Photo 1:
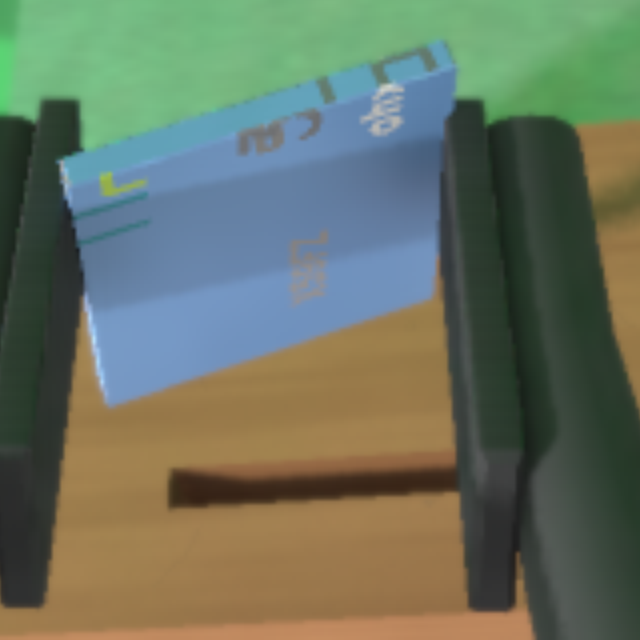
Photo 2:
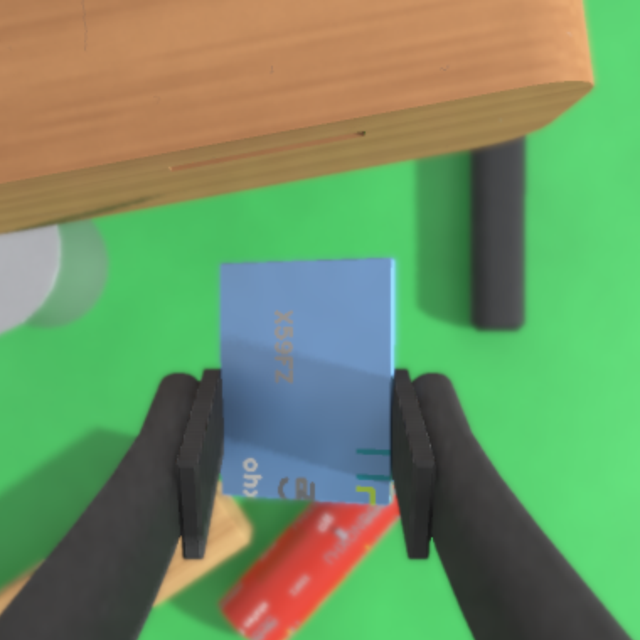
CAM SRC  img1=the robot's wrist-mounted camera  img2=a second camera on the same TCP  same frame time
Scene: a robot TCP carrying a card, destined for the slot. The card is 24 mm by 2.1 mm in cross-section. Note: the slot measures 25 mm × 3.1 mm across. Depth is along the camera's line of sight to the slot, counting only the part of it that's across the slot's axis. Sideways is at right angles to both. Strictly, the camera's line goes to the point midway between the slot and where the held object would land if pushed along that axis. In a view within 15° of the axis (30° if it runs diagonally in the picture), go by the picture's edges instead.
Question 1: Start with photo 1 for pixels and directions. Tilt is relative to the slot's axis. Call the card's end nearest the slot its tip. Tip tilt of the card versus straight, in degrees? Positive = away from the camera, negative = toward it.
+5°
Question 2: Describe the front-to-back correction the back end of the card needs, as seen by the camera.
Leaning away from the camera
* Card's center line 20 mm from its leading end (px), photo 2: (305,411)
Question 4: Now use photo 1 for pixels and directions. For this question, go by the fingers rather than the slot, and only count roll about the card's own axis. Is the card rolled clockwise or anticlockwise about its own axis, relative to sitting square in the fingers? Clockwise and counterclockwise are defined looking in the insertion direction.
Anticlockwise
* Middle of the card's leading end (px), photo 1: (268,339)
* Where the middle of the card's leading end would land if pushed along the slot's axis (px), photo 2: (286,155)
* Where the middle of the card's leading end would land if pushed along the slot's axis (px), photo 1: (303,420)
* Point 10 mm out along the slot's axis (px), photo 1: (310,422)
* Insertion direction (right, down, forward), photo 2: [-0.18, -0.98, -0.10]
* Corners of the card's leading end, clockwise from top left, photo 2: (219,262), (391,257), (395,258), (225,264)
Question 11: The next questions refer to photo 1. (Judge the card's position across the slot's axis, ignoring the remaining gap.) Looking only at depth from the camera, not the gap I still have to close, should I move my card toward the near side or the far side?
Toward the near side.
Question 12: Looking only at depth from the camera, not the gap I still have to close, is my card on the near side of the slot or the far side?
It's on the far side.
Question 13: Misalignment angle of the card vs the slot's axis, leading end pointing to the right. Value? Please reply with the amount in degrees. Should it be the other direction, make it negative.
-9
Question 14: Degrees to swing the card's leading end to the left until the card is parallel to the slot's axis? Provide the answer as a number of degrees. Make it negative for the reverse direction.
-9
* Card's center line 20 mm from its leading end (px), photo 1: (263,206)
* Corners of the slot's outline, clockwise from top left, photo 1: (169,468), (503,447), (505,489), (167,509)
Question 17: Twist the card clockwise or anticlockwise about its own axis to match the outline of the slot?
Clockwise
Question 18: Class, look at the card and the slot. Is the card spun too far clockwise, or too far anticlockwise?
anticlockwise
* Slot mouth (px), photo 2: (267,151)
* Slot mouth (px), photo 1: (334,478)
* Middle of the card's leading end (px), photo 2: (305,260)
